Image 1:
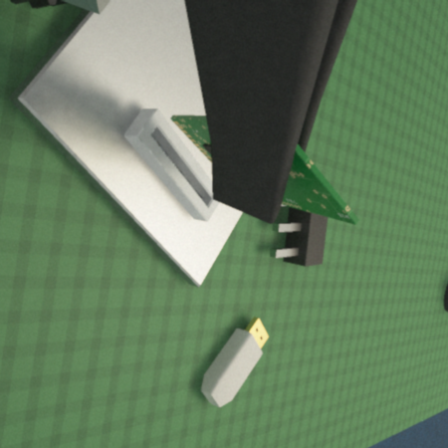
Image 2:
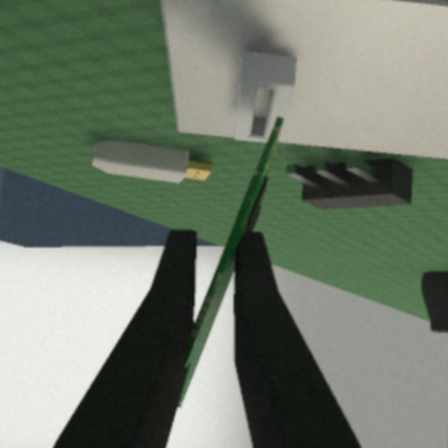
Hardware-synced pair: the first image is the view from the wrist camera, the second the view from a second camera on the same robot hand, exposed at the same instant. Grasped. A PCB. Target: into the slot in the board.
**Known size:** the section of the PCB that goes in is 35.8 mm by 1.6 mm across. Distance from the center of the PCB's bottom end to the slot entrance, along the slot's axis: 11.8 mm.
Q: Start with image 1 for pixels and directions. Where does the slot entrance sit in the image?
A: (184, 169)
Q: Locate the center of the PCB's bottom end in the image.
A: (207, 155)
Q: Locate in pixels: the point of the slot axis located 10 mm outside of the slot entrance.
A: (205, 171)
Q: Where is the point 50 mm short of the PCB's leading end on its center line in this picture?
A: (291, 169)
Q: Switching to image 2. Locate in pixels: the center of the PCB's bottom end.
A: (270, 156)
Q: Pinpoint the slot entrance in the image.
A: (261, 115)
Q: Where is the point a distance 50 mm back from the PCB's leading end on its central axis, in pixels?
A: (198, 339)
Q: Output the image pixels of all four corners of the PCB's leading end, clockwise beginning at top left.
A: (277, 115), (284, 117), (265, 192), (259, 190)
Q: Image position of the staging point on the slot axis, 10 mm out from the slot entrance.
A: (258, 153)
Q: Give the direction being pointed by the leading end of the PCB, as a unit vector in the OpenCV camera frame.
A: [0.31, -0.83, 0.46]
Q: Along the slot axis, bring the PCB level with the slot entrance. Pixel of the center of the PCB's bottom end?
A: (274, 111)
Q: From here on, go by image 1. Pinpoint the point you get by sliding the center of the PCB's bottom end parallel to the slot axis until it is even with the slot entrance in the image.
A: (182, 153)
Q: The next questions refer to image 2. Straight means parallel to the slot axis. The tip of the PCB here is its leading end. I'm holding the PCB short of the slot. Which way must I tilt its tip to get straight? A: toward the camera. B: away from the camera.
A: A
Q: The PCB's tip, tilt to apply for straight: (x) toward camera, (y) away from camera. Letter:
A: x
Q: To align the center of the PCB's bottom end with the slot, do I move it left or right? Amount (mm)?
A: Left, 3.3 mm
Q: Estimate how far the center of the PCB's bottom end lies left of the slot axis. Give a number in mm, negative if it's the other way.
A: -3.3
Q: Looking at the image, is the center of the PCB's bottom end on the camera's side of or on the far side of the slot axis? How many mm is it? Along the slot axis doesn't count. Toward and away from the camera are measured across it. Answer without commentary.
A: Camera's side, 4.5 mm
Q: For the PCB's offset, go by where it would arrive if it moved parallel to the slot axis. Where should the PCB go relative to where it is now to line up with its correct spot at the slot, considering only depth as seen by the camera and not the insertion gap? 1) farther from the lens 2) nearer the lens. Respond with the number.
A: 1
